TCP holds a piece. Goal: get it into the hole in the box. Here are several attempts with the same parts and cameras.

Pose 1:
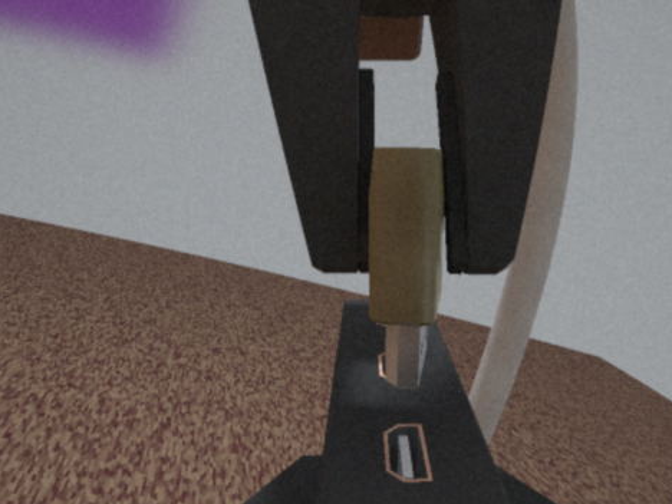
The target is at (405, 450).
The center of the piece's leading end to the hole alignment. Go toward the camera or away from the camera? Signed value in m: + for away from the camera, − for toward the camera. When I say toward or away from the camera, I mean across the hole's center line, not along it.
-0.0033

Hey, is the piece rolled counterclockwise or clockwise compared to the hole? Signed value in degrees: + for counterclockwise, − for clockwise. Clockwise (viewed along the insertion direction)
-11
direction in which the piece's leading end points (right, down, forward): [0.00, 0.94, 0.34]

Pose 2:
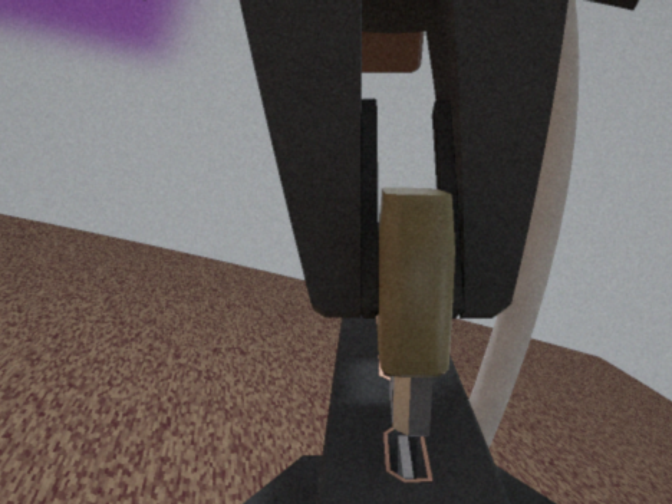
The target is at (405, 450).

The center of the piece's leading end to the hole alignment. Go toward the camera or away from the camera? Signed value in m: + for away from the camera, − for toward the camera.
0.0000

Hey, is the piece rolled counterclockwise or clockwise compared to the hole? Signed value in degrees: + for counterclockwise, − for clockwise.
0
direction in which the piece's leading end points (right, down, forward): [0.00, 0.94, 0.34]

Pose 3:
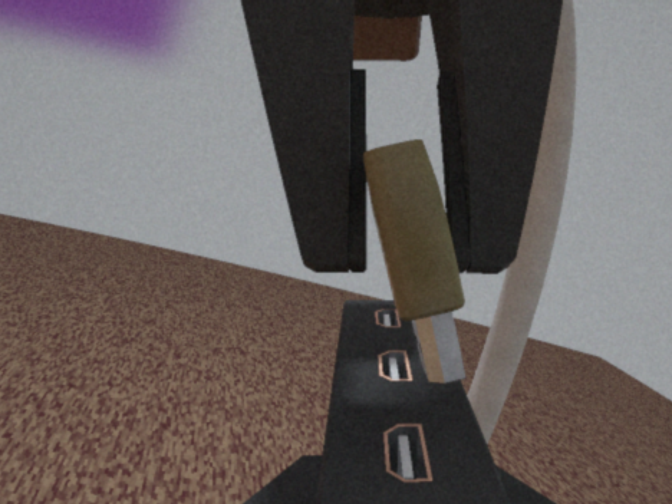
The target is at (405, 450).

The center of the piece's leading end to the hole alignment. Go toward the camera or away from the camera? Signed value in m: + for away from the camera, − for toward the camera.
-0.0022

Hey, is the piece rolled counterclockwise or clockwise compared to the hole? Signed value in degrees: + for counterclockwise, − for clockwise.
0
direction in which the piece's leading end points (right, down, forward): [0.24, 0.95, 0.19]

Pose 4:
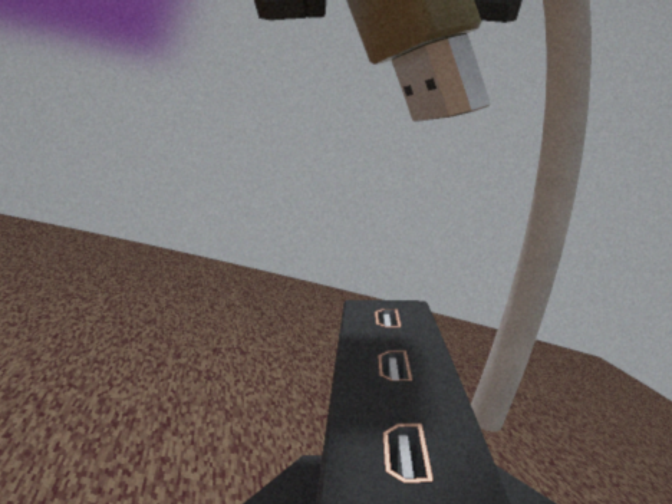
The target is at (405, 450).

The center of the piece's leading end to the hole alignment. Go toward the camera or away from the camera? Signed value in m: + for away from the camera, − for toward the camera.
-0.0020

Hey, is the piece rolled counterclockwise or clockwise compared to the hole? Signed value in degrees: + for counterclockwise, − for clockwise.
+20
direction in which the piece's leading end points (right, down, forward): [0.33, 0.84, 0.43]

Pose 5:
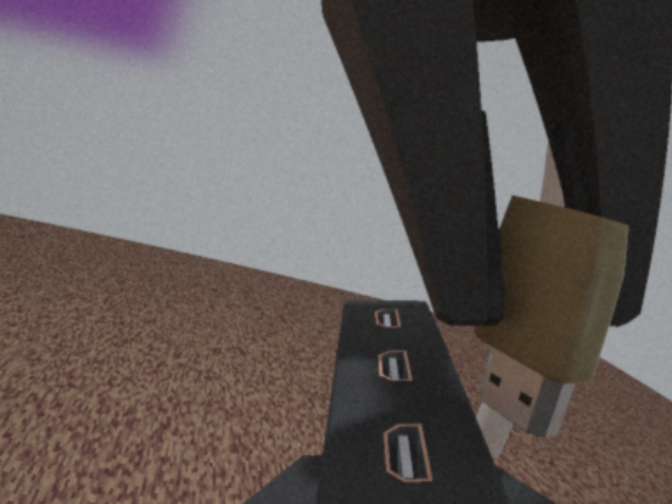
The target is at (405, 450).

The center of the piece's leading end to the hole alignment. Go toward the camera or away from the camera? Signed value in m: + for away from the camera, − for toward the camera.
-0.0036

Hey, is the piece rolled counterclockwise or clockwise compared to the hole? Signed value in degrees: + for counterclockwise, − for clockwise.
+29
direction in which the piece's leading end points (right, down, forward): [-0.17, 0.93, 0.33]
